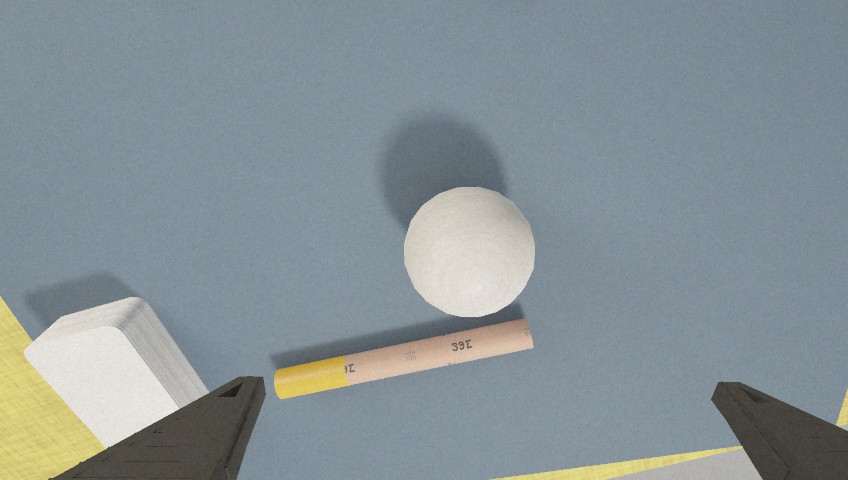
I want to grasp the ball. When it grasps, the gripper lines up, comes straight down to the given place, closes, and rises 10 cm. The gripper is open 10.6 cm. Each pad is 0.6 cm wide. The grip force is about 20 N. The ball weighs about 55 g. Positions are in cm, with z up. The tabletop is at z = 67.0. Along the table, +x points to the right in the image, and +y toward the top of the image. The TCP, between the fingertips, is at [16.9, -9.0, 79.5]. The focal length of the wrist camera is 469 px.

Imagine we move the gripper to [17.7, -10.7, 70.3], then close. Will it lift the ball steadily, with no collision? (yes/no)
yes

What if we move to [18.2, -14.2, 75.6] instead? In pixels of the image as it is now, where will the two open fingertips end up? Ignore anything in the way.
[355, 413] and [649, 415]

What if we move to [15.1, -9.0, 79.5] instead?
[187, 386] and [640, 391]

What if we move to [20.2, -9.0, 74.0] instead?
[410, 265] and [719, 271]

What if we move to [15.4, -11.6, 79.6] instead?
[221, 469] and [635, 471]

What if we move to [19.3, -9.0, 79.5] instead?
[370, 384] and [814, 389]

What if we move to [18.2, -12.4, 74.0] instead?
[356, 343] and [639, 347]
